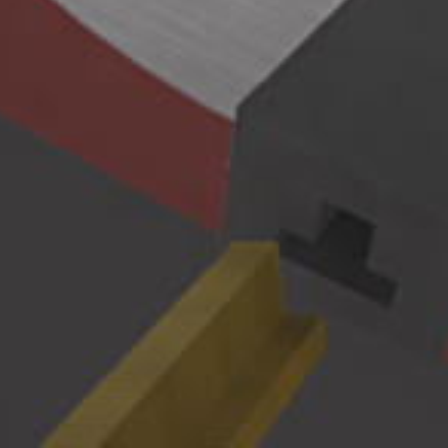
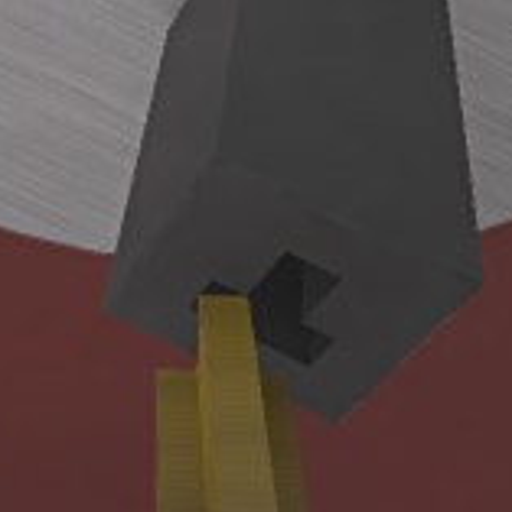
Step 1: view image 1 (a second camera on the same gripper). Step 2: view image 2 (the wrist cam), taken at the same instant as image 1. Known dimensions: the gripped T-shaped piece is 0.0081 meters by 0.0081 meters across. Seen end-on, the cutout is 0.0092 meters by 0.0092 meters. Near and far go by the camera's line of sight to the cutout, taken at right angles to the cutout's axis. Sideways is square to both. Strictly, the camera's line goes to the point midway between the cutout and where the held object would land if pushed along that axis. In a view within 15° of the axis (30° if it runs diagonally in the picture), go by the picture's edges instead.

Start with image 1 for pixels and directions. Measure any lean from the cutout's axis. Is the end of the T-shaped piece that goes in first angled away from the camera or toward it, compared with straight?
away

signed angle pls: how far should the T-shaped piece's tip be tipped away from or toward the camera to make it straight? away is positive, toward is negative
-18.2°

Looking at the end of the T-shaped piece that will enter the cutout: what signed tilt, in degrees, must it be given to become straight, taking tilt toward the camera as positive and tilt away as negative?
18.2°

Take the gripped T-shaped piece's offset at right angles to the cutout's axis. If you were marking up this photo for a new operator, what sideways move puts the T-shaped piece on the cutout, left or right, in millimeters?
Right, 2.2 mm

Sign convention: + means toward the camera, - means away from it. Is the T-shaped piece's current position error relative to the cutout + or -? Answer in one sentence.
The error is -.

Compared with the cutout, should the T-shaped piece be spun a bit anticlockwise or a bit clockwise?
clockwise
